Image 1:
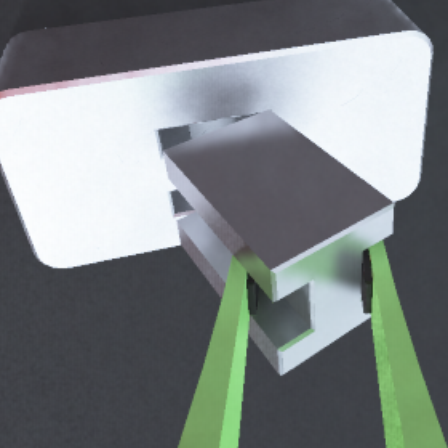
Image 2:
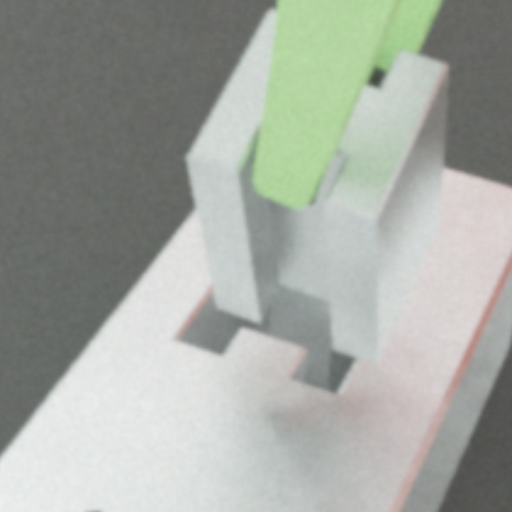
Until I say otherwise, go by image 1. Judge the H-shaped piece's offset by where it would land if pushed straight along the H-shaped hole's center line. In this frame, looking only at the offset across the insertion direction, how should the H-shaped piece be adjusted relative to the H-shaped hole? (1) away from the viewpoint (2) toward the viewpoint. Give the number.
1
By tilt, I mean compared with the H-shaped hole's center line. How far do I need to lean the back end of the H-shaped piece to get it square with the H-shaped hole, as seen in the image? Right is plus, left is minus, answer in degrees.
-21°
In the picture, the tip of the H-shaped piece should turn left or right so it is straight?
right
